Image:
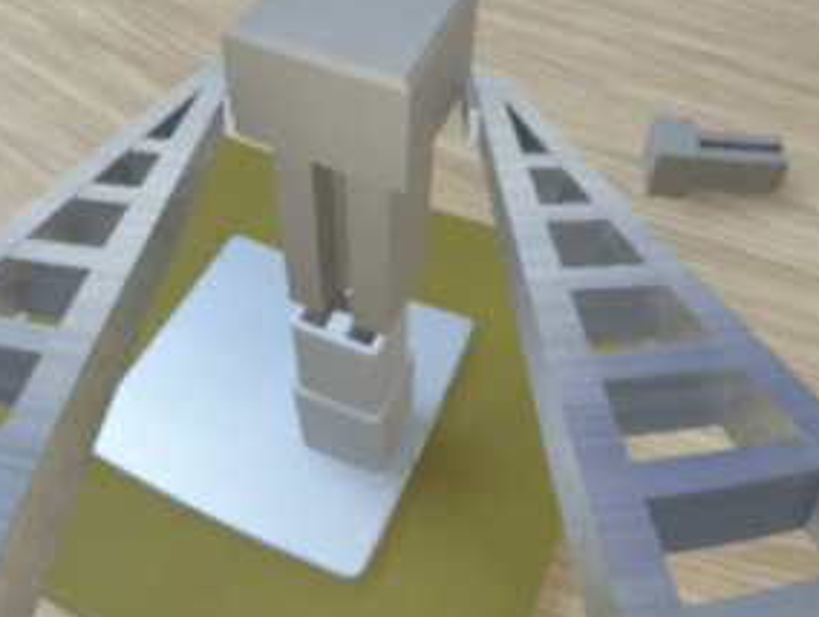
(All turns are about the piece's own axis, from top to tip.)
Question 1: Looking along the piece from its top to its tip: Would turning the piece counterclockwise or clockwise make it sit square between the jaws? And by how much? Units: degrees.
22° counterclockwise

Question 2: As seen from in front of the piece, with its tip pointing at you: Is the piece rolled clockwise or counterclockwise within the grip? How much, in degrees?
22° counterclockwise

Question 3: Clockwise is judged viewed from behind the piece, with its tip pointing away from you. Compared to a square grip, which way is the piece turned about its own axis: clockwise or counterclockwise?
Clockwise

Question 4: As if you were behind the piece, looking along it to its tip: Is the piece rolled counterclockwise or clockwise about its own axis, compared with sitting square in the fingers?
Clockwise
